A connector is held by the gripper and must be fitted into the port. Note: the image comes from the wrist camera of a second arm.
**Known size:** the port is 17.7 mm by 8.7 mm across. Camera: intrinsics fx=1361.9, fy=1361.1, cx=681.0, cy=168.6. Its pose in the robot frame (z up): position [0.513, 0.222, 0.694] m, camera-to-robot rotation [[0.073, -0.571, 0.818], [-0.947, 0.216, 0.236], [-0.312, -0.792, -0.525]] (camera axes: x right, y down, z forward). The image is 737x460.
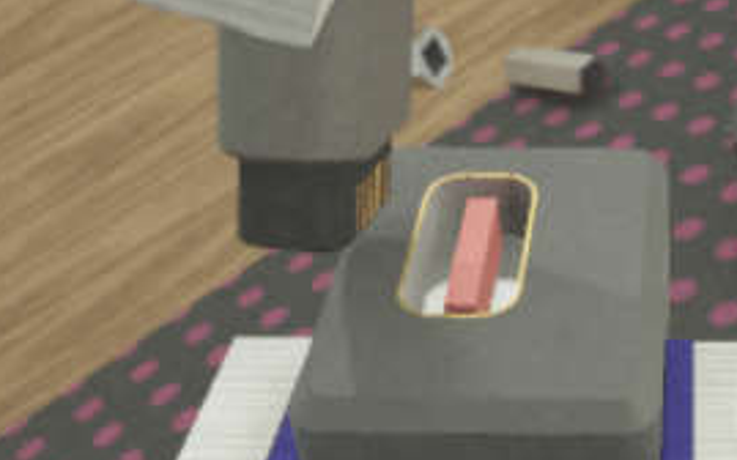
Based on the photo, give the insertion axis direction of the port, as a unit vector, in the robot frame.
[0.00, 0.31, -0.95]
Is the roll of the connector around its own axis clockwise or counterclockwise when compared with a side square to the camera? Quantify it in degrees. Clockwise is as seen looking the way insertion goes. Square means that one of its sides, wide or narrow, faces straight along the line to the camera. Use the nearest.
Clockwise, 14°
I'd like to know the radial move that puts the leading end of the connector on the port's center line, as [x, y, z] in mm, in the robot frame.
[5.5, -9.2, -3.1]
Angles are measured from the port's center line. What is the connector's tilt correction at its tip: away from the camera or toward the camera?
The tip needs 20° away from the camera.
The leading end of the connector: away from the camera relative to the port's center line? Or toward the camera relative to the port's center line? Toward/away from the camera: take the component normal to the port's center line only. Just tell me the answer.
Toward
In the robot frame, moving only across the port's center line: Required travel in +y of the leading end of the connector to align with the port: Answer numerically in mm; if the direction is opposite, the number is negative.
-9.2
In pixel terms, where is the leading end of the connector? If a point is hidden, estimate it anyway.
[318, 217]
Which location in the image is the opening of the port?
[470, 240]
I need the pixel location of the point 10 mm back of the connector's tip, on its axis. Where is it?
[321, 84]
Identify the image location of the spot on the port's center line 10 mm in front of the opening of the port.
[459, 135]
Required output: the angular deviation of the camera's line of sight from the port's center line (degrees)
53°
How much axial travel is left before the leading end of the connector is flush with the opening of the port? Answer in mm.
5.9 mm
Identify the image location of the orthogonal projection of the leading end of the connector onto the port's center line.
[463, 180]
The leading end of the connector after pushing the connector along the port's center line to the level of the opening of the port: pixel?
[330, 279]
